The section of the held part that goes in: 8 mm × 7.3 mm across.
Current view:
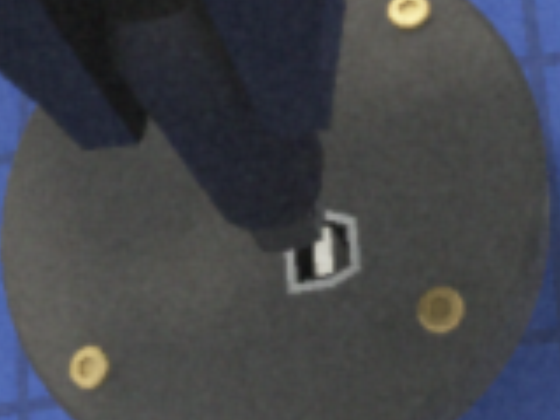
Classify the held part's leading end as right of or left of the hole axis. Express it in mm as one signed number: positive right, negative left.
0
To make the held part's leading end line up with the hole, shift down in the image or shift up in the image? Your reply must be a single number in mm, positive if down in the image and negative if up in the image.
0
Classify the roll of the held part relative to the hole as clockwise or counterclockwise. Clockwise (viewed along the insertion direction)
clockwise
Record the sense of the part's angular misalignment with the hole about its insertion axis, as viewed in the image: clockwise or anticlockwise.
clockwise
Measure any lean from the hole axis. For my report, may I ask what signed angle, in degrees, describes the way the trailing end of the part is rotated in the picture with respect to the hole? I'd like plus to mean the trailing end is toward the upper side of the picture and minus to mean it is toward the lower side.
+7.0°
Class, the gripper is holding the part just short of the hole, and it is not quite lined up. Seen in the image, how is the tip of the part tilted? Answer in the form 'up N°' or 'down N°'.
down 7.0°
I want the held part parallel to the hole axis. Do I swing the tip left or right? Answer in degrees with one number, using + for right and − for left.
2.0
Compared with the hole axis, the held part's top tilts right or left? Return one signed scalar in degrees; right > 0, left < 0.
2.0
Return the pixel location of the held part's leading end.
[295, 221]
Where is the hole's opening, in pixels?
[321, 249]
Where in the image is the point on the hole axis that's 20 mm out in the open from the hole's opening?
[278, 204]
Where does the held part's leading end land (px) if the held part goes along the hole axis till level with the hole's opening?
[321, 248]
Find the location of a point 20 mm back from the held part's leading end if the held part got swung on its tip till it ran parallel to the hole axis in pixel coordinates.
[242, 165]
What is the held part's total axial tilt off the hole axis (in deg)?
7.2
